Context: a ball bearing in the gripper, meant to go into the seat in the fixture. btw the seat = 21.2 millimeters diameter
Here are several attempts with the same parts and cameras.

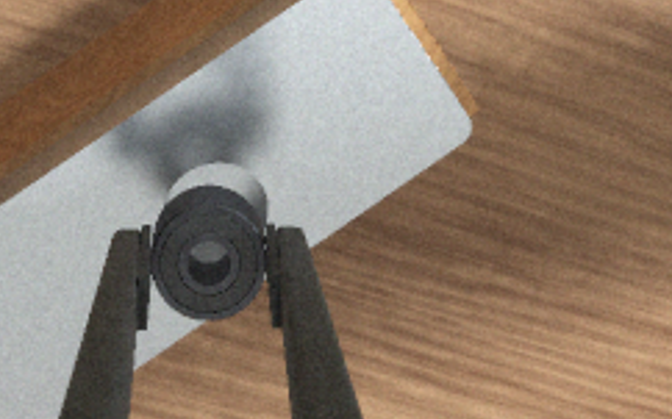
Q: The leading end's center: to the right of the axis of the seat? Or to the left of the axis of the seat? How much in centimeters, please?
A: 0.21 cm left

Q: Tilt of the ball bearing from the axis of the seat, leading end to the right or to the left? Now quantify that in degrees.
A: 4.3° right

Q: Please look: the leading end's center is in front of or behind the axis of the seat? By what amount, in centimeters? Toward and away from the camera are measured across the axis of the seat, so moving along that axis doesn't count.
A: 0.37 cm in front

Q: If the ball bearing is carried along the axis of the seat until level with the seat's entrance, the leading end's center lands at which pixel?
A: (202, 198)

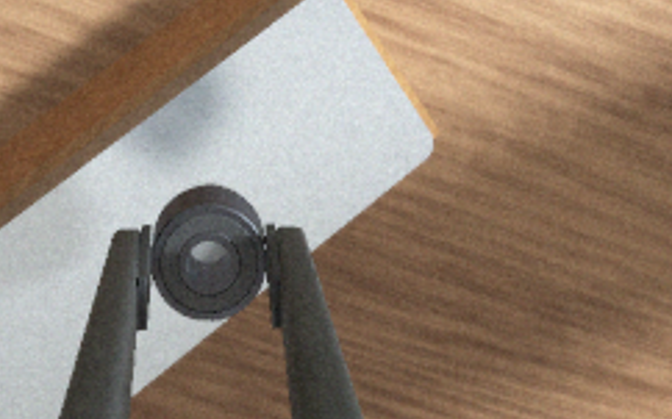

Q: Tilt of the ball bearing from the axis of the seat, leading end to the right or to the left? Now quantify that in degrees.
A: 9.5° right

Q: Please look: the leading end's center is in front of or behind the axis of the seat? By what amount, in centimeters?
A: 1.31 cm in front

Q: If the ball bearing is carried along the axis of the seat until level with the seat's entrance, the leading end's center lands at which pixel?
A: (187, 172)

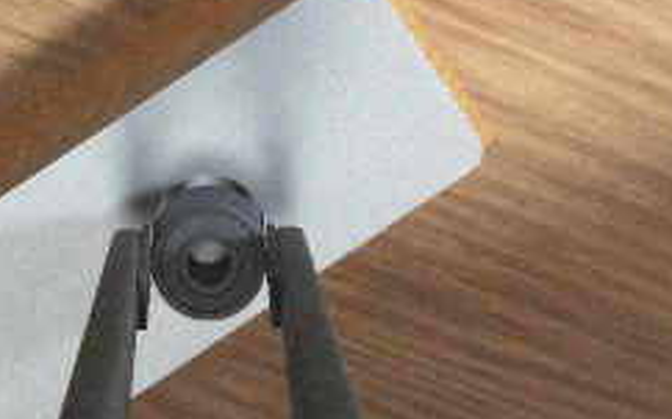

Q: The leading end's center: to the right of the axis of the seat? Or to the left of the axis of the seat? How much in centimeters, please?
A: 0.00 cm

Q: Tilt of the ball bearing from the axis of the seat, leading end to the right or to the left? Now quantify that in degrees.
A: 0.0°

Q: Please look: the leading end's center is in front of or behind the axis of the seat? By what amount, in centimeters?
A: 0.00 cm

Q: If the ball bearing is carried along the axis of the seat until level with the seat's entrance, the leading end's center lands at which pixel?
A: (208, 230)
